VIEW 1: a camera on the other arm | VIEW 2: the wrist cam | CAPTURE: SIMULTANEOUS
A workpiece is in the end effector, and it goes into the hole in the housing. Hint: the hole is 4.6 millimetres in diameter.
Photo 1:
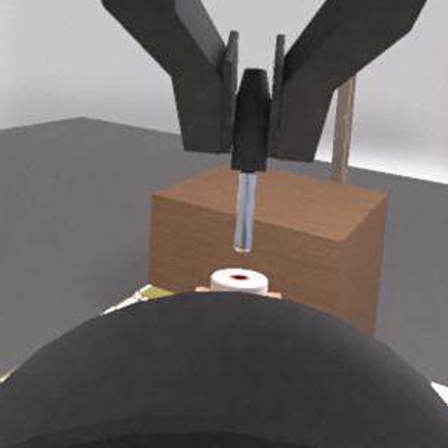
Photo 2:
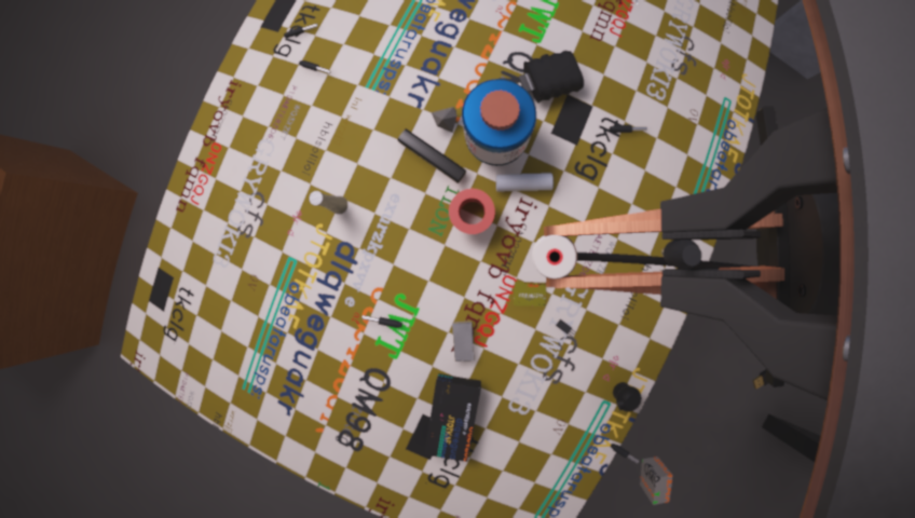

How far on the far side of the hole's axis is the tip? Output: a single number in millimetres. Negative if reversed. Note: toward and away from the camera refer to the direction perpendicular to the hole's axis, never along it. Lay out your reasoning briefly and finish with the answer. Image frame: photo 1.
Tip at [242, 250], hole at [239, 277]
Gap along the axis ≈ 18.0 mm
Pushed straight in, it lands at [236, 331]
Its miss has a component of 52.8 px to the near side
Scale that way ≈ 1.32 px/mm
Offset = 52.8 / 1.32 = 40.0 mm
Answer: -40.0
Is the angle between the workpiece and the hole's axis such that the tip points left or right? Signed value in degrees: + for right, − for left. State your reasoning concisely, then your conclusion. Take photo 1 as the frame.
Tip at [242, 250]
30 mm back along its center line: [251, 119]
If it were straight, that would be at [252, 118]
The difference has a component of 0.9 px left
At about 4.31 px/mm, that's 0.9 / 4.31 = 0.2 mm
Its back end leans asin(0.2 / 30) = 0° that way
Answer: 0
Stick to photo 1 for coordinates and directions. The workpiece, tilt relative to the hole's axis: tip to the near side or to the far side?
near side
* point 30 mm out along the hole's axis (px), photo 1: [247, 177]
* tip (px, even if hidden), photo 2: [666, 252]
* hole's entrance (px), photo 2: [554, 256]
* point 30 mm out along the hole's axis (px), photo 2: [554, 258]
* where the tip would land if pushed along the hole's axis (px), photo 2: [655, 252]
